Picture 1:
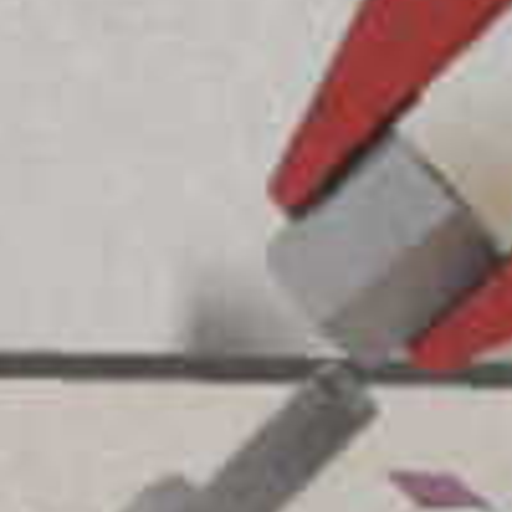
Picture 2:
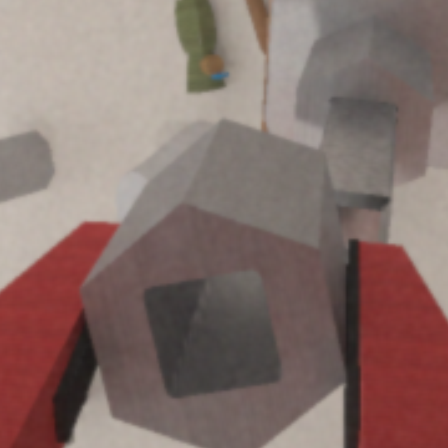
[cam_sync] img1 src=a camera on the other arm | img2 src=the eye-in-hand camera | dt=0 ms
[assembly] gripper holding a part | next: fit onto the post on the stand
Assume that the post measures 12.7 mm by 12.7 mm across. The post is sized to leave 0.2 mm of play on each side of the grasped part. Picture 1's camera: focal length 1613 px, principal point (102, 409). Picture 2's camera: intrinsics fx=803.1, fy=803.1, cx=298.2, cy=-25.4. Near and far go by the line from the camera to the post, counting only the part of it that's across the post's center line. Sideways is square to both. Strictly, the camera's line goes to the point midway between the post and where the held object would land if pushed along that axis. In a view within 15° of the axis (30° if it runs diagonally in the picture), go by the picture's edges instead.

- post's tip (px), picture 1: (351, 388)
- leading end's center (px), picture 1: (317, 307)
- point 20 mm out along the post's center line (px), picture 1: (433, 305)
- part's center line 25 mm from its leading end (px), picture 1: (428, 208)
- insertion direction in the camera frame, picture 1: [-0.62, 0.68, 0.40]
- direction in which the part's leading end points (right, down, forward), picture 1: [-0.70, 0.64, 0.31]
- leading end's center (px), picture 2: (246, 217)
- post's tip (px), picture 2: (346, 235)
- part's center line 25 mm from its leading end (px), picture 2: (219, 312)
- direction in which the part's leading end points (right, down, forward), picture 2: [0.06, -0.13, 0.99]
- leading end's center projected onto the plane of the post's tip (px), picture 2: (252, 201)
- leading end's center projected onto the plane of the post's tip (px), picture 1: (299, 326)
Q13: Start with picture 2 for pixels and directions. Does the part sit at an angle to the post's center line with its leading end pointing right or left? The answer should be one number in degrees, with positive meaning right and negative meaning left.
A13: -3.1
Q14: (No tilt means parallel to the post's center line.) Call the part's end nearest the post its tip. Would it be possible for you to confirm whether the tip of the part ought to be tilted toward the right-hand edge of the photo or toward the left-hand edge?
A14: It ought to be tilted toward the right-hand edge.
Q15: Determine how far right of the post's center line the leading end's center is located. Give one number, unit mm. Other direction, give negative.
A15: -15
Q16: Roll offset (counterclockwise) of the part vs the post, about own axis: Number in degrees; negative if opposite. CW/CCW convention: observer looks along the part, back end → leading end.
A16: 16.2
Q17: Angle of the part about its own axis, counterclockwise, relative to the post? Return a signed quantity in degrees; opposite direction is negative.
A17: 16.2
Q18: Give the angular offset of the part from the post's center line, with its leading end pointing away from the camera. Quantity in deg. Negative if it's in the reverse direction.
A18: 6.6
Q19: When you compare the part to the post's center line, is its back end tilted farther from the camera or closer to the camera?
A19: closer
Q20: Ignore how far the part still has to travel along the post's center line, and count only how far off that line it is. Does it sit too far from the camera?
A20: No.
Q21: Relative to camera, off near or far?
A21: Near
